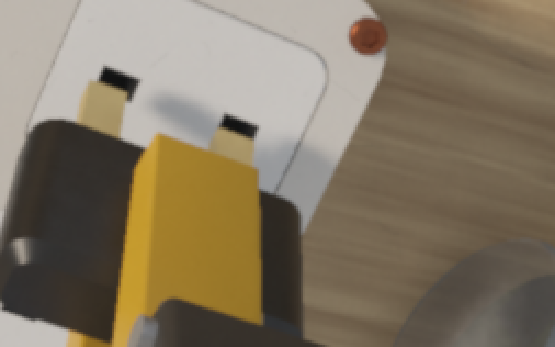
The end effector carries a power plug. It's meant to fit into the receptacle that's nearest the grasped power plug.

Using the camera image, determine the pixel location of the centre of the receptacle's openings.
[178, 107]
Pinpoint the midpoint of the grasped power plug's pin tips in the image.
[168, 117]
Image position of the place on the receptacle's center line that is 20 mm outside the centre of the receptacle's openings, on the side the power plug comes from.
[193, 147]
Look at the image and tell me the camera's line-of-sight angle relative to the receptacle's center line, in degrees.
19°
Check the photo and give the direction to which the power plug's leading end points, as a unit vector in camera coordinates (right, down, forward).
[0.03, -0.63, 0.77]
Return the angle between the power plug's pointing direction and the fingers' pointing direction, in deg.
0°
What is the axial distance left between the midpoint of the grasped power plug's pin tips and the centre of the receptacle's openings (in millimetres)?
8.7 mm
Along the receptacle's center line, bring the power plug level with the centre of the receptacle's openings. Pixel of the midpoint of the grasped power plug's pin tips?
[162, 101]
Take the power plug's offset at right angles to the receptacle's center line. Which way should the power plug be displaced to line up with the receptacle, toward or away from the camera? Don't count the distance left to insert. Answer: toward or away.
away
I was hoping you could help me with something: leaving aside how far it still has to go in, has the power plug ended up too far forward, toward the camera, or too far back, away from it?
forward
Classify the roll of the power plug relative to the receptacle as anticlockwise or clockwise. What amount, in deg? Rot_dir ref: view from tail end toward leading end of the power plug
Anticlockwise, 1°
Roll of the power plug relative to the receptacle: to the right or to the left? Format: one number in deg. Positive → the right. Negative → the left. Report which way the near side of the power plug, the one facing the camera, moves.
-1
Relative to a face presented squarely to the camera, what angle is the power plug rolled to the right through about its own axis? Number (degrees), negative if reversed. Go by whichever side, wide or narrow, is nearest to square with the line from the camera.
18
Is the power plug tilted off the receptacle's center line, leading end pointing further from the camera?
No
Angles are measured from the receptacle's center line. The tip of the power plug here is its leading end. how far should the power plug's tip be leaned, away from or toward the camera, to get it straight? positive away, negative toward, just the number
+17°
